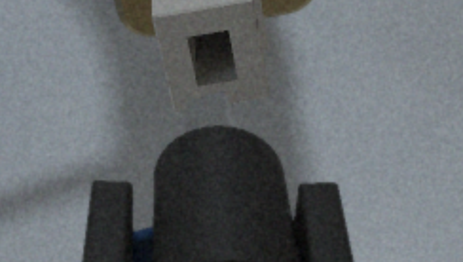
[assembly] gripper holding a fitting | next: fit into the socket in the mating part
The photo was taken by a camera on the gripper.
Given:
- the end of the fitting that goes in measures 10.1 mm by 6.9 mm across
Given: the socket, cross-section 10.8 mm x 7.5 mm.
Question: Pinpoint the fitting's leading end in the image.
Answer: (214, 118)
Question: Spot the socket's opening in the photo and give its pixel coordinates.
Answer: (212, 58)
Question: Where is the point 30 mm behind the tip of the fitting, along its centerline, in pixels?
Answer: (224, 241)
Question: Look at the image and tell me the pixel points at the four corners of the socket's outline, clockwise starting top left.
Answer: (186, 37), (228, 30), (237, 79), (197, 86)
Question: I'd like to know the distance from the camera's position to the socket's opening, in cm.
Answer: 16.4 cm
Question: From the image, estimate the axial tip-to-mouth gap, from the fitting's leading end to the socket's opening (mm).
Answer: 16 mm
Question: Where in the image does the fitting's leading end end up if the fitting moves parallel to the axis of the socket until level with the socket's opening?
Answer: (209, 67)
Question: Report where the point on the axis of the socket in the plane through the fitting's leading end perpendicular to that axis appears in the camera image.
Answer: (217, 109)
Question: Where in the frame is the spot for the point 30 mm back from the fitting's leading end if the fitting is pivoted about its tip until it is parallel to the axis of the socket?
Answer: (224, 241)
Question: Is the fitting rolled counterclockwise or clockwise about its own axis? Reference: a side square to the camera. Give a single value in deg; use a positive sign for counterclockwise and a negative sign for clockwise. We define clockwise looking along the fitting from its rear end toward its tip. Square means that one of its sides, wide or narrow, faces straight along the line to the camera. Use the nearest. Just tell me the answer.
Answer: +15.1
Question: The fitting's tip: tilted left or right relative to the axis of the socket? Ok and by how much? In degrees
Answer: 0.0 deg
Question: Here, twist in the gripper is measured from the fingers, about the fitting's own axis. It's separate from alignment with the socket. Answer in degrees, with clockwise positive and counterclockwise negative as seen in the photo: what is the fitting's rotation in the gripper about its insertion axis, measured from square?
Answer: -21.0°
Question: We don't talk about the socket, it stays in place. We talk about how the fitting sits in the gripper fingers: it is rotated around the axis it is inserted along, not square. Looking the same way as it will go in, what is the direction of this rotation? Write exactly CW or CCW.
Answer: CCW
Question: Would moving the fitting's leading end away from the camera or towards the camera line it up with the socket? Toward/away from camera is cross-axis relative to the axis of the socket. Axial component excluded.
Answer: towards
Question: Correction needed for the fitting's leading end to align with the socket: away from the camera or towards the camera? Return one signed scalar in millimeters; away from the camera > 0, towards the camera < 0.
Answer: -2
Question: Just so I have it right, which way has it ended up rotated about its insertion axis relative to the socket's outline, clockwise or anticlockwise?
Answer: Anticlockwise
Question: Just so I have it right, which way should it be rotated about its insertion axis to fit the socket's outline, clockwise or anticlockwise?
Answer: Clockwise
